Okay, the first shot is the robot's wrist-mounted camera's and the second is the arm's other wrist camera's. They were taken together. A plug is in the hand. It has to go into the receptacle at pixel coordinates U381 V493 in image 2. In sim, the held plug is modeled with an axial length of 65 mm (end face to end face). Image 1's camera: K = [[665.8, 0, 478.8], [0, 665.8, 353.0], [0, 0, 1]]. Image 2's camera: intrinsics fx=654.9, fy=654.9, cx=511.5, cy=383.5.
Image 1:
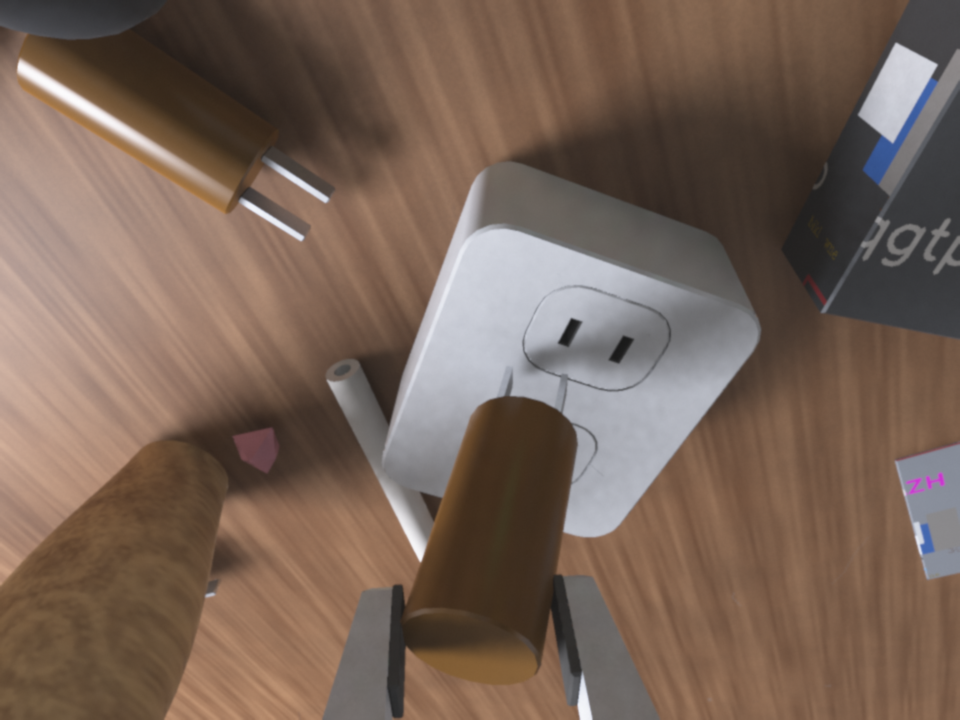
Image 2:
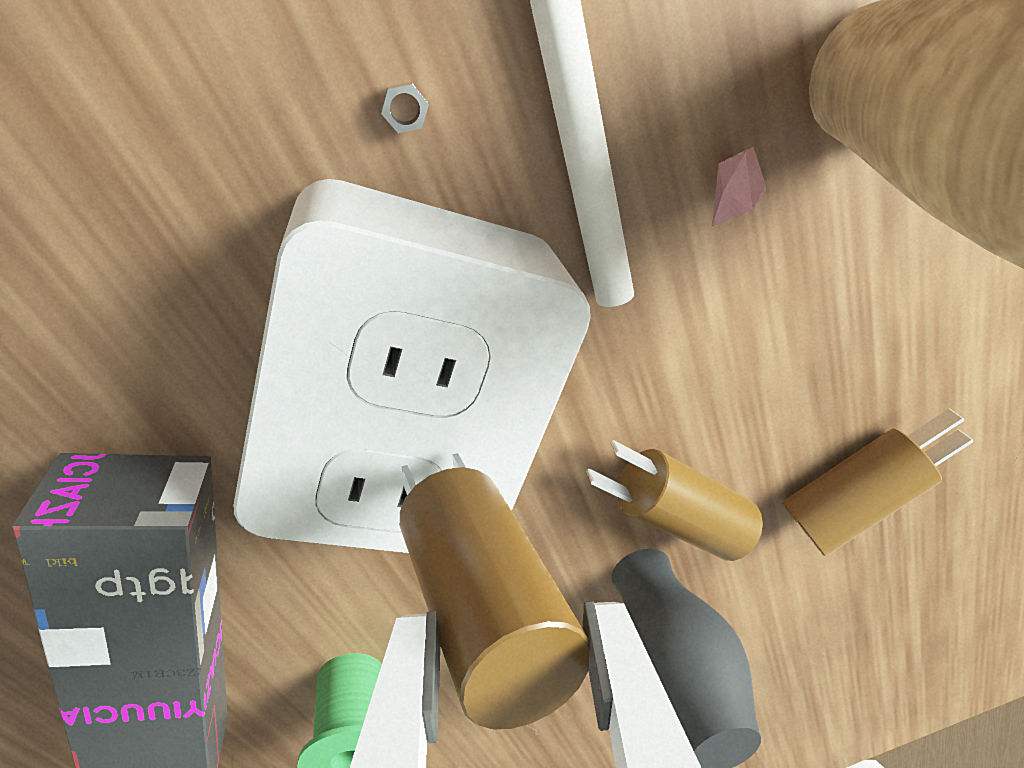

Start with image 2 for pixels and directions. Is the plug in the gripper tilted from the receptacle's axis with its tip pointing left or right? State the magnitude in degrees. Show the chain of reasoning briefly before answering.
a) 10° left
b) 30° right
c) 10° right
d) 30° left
Tip at (430, 469)
50 mm back along its center line: (498, 614)
If it were straight, that would be at (453, 638)
The difference has a component of 46.0 px right
At about 5.49 px/mm, that's 46.0 / 5.49 = 8.4 mm
Its tail end leans asin(8.4 / 50) = 10° that way, so its tip points left
So: a
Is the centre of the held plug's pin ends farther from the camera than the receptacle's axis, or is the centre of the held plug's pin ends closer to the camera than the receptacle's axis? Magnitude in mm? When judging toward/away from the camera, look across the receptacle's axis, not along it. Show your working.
Image 2: tip at (430, 469), receptacle at (381, 493)
Image 1: tip at (536, 379), receptacle at (595, 341)
Let g be the gap along the axis, d the offset away from image 2's camera, and s the offset to the right in image 2
s ≈ 12.6 mm
In image 2 it looks -5.0 mm out along the axis: 0.64 g + 0.77 d - 0.04 s = -5.0
In image 1 it looks 6.9 mm out along the axis: 0.59 g - 0.79 d - 0.19 s = 6.9
Solving: g = 3.8 mm, d = -9.0 mm
So: 9.0 mm closer
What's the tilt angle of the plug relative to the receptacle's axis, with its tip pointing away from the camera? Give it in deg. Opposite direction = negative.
4
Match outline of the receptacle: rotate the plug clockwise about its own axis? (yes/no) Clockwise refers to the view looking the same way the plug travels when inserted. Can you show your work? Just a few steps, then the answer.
Across its tip, its midline runs from (402, 476) to (458, 462)
Matched to the receptacle, that would run from (403, 467) to (457, 471)
So it's rolled about 20° counterclockwise
So: yes
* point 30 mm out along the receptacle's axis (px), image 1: (607, 433)
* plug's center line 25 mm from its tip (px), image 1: (516, 461)
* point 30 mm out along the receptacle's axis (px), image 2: (384, 582)
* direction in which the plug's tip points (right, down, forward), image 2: [-0.35, -0.42, 0.84]
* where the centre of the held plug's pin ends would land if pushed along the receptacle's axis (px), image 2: (429, 460)
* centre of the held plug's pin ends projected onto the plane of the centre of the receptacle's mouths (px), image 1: (536, 368)
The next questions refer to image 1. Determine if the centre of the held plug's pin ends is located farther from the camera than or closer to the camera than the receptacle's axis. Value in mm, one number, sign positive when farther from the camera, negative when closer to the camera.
6.9
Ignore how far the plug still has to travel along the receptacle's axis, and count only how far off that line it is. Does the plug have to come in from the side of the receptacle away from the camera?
Yes
